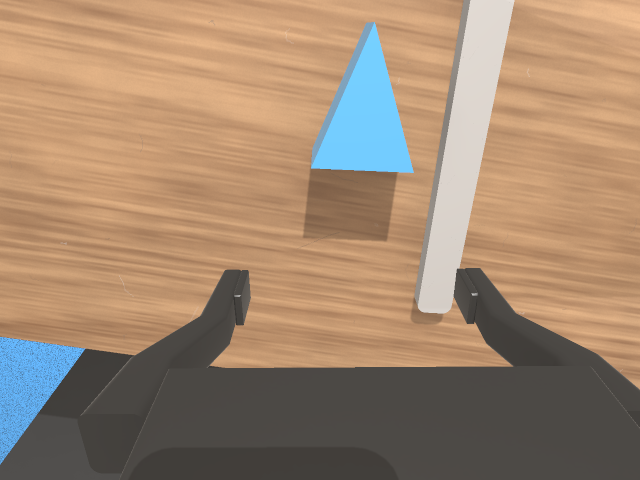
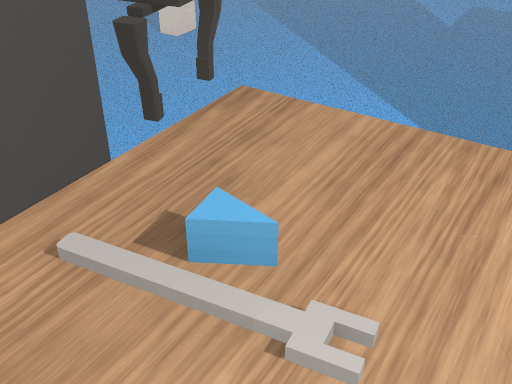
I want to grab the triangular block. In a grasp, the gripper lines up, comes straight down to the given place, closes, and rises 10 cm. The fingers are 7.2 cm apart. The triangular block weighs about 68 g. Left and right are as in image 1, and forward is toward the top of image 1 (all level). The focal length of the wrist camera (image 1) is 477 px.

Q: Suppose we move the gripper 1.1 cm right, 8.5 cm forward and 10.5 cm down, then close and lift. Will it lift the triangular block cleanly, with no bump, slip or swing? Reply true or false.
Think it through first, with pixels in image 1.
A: Open fingertips: (292, 22) and (441, 20)
Their height above the table: 2.3 cm
Way in: clear.
The fingers overlap it by 2.1 cm from their tips.
Width at the pads: 0.3 cm
Once gripped, the pads press on it about 20° from head-on.
Weight: about 68 g
Center of mass: (362, 117), 4.2 cm horizontally from the middle of where it's gripped
The pads can hold that.
Answer: true

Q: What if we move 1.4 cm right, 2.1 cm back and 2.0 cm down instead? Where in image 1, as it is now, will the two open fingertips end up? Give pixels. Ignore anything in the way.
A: (294, 304) and (471, 302)

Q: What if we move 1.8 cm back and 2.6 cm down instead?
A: (261, 292) and (433, 291)

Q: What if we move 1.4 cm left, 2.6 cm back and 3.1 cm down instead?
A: (231, 301) and (397, 300)

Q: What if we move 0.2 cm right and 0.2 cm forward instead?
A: (254, 278) and (460, 276)
